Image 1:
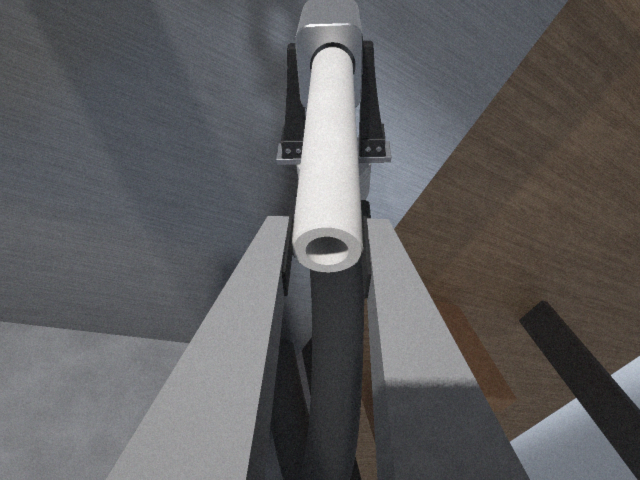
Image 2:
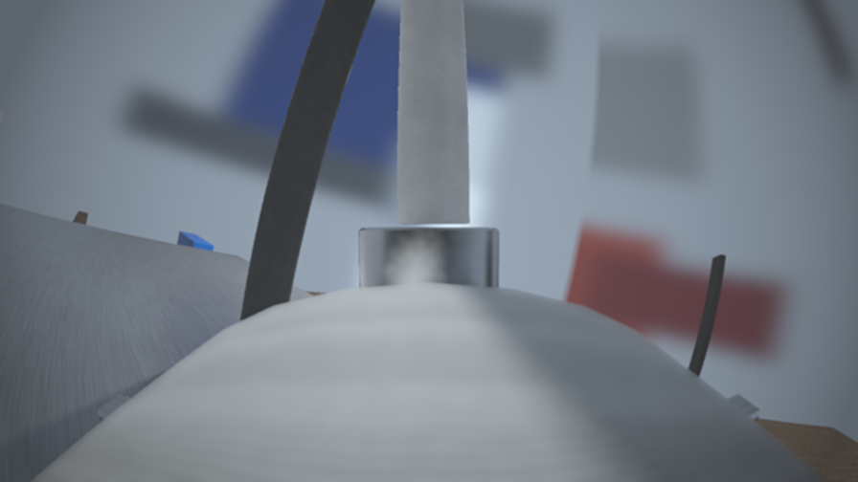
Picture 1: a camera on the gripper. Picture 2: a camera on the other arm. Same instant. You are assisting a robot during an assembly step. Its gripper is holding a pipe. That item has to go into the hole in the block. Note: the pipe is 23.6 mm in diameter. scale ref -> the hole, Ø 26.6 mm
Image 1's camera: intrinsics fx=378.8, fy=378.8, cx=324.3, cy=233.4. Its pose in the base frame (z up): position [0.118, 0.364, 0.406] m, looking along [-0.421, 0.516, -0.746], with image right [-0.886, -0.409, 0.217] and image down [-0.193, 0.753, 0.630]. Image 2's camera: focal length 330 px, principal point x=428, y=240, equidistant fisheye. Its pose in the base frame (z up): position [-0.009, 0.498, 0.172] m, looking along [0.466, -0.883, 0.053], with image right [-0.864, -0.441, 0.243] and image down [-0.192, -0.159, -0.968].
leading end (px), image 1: x=332, y=68
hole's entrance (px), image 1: x=332, y=66
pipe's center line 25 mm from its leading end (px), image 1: x=331, y=88
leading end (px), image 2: x=433, y=223
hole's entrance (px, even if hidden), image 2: x=434, y=230
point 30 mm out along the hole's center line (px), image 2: x=434, y=141
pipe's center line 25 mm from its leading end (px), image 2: x=433, y=148
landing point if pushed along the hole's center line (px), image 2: x=433, y=230
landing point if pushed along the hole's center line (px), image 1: x=332, y=67
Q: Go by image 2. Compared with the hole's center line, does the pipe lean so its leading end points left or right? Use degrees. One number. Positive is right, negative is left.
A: 0
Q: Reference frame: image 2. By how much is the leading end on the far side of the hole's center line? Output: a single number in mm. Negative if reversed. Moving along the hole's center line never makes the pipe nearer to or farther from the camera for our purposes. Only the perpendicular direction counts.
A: 0
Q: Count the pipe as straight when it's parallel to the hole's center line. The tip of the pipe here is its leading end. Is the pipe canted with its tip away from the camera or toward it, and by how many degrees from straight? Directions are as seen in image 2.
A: Tip away from the camera, 2°
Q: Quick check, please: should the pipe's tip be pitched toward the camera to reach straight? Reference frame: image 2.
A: Yes
